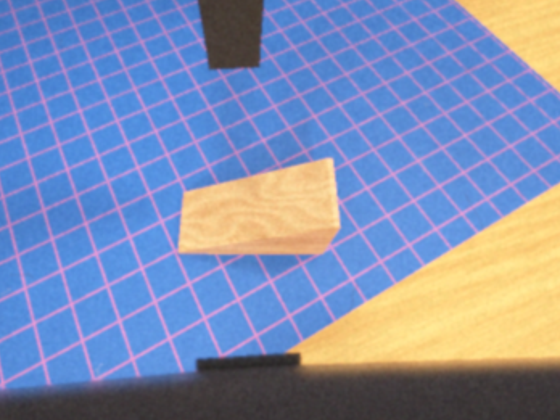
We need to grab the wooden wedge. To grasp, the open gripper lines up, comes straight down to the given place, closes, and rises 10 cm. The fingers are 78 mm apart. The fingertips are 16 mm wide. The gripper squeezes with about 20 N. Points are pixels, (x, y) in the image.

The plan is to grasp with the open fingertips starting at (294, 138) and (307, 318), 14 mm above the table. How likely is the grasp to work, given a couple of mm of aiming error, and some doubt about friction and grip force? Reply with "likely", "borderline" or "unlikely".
likely
